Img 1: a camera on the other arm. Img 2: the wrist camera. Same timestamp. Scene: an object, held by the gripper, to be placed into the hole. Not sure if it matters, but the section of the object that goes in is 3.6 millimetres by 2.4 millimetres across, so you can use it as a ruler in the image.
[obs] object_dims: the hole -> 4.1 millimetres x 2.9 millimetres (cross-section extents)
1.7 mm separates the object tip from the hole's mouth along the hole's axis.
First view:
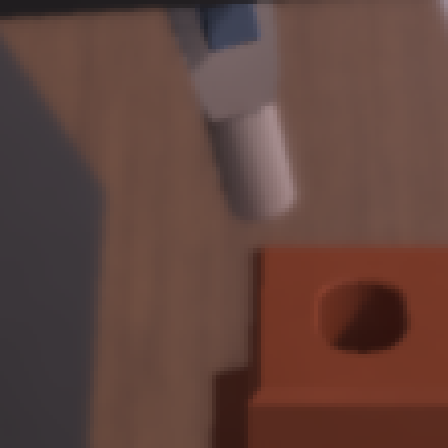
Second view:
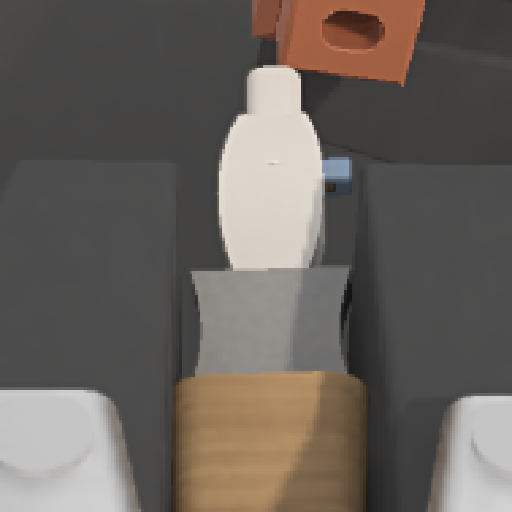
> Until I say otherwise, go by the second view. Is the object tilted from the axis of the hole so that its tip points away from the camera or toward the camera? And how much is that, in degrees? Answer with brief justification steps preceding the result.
If it were straight, the object would be seen about 31° from end-on
It's seen about 42° from end-on
Its tail end leans 42 - 31 = 11° away from the camera, so its tip points toward the camera
Answer: 11° toward
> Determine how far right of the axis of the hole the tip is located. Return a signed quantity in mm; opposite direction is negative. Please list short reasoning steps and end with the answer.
Tip at (273, 79), hole at (352, 31)
Gap along the axis ≈ 1.7 mm
Pushed straight in, it lands at (273, 66)
Its miss has a component of 81.7 px left
Scale that way ≈ 14.89 px/mm
Offset = 81.7 / 14.89 = 5.5 mm
Answer: -5.5
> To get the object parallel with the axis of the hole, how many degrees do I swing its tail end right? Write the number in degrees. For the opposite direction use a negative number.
2
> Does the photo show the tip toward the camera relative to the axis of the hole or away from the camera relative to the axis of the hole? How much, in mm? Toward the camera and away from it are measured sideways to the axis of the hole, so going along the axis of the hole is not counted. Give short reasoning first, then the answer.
The second view: tip at (273, 79), hole at (352, 31)
The first view: tip at (258, 194), hole at (361, 314)
Let g be the gap along the axis, d the offset away from the second view's camera, and s the offset to the right in the second view
s ≈ -5.5 mm
In the second view it looks 2.4 mm out along the axis: 0.49 g + 0.87 d + 0.05 s = 2.4
In the first view it looks 4.1 mm out along the axis: 0.81 g - 0.17 d - 0.57 s = 4.1
Solving: g = 1.6 mm, d = 2.1 mm
Answer: 2.1 mm away
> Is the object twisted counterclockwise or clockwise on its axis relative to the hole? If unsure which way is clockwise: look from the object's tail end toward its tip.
Counterclockwise
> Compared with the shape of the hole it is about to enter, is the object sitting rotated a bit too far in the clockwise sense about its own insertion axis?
No
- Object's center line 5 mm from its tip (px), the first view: (228, 71)
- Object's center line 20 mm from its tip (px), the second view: (271, 312)
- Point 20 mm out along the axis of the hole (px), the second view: (374, 206)
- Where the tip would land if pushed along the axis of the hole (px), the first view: (258, 233)
